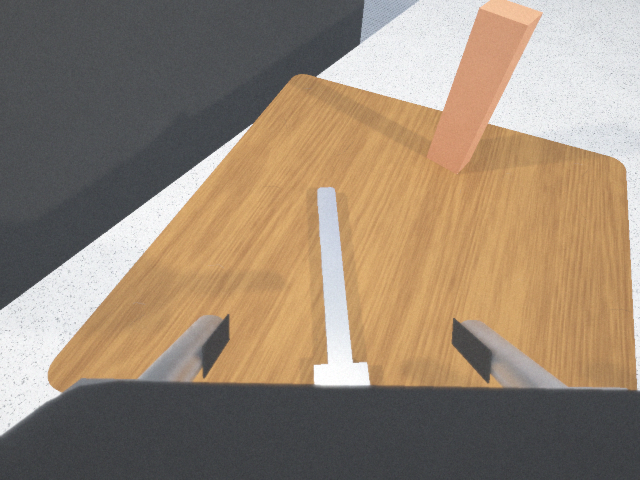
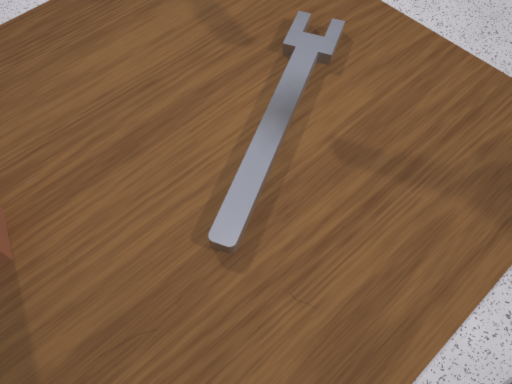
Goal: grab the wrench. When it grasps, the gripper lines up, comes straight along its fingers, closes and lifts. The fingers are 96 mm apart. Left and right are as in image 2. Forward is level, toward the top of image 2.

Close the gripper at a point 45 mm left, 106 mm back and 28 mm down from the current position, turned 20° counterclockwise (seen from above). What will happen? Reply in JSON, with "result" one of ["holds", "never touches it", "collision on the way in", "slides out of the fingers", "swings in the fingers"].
{"result": "never touches it"}
